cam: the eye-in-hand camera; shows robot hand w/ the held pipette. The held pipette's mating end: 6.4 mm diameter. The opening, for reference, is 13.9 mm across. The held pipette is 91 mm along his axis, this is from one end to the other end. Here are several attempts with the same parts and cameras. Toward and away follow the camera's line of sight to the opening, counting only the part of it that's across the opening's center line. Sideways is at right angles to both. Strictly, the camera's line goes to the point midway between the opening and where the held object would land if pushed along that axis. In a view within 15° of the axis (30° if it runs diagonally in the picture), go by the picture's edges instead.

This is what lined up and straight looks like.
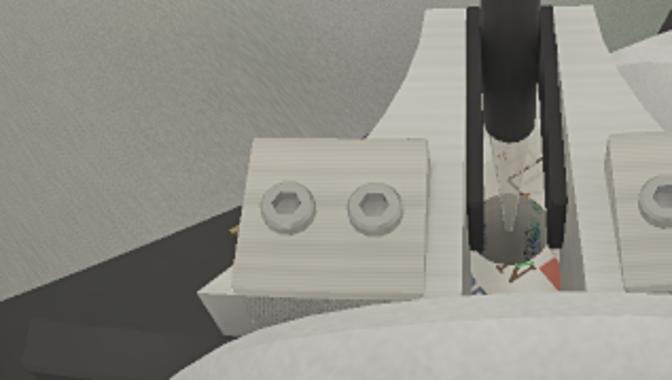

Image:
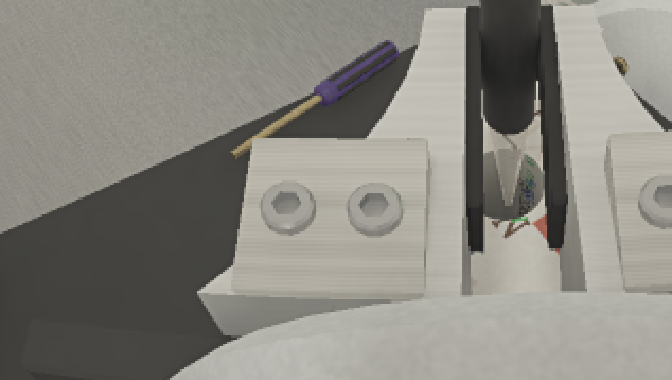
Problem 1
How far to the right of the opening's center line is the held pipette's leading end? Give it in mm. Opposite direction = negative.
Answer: 1

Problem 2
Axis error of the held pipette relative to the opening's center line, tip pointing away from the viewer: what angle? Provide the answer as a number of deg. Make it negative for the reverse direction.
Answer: 0
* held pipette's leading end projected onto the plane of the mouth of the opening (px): [508, 204]
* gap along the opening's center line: 0 mm

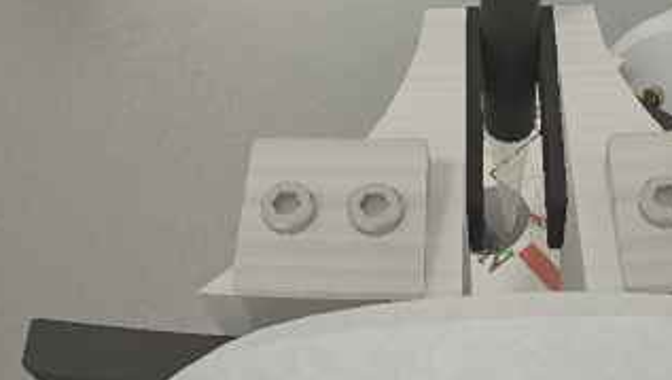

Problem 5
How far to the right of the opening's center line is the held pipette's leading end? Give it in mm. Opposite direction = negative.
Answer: 2

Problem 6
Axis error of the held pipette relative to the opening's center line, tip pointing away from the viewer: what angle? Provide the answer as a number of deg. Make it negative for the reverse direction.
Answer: 10
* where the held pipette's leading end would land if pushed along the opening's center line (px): [513, 234]
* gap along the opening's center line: 2 mm

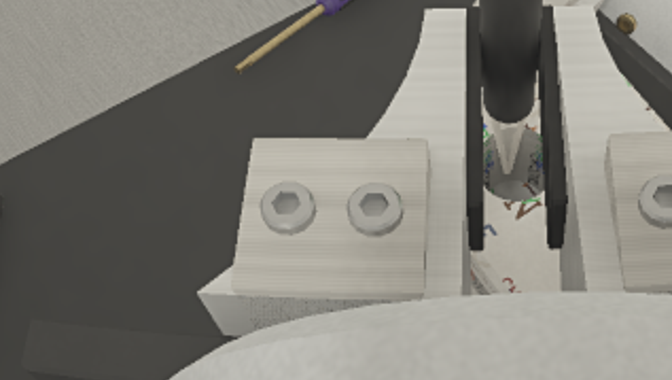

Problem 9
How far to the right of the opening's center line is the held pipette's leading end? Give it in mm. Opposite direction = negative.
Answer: -1

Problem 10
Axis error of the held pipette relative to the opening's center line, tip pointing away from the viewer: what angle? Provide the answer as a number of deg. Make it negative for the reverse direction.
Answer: 0
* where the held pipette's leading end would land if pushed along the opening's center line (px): [507, 171]
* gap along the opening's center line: 0 mm

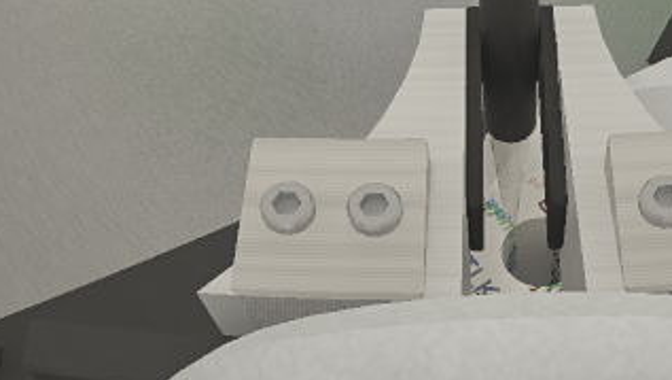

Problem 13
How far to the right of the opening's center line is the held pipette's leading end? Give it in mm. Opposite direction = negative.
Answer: -5

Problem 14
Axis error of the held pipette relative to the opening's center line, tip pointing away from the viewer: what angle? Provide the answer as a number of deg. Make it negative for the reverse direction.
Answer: 0
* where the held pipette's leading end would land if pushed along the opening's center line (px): [510, 253]
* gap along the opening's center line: 9 mm

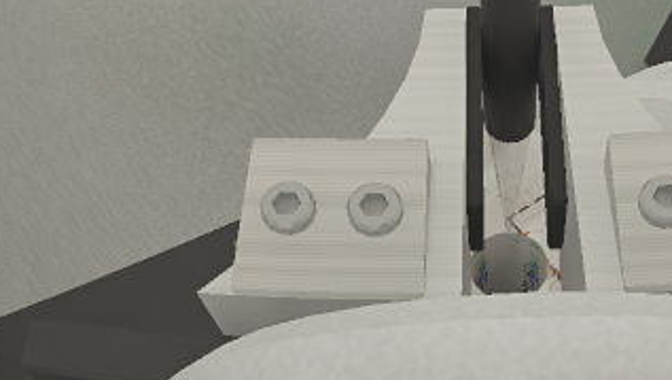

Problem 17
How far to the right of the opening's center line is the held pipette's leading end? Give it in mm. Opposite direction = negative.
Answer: 0

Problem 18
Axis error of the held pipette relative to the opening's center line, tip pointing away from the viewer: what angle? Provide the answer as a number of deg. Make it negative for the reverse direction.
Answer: 0
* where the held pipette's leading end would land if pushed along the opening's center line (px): [509, 256]
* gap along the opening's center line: 11 mm

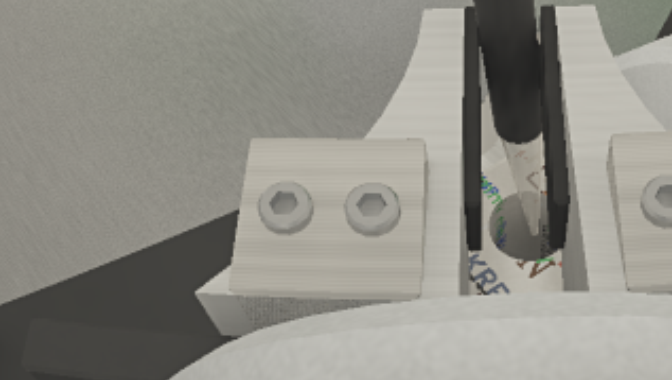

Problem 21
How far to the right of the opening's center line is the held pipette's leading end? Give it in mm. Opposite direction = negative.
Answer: 1

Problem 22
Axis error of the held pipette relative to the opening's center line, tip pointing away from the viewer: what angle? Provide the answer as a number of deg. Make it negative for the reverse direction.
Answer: -1
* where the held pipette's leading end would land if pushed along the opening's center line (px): [533, 243]
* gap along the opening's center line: 4 mm

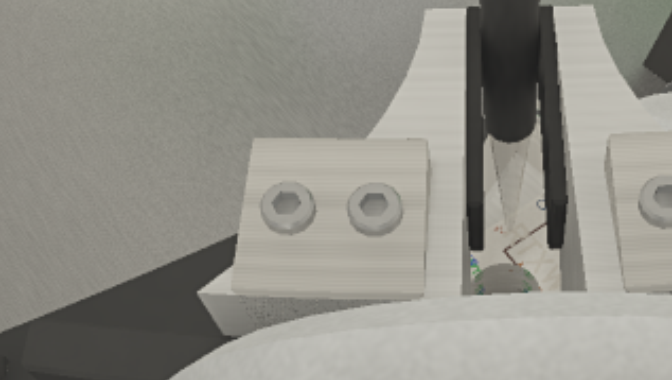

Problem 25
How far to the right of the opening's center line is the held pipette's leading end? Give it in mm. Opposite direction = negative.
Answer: 1

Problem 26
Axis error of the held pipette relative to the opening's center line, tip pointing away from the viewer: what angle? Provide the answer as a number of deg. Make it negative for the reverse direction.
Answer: 0
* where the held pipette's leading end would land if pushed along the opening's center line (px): [509, 296]
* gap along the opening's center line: 28 mm
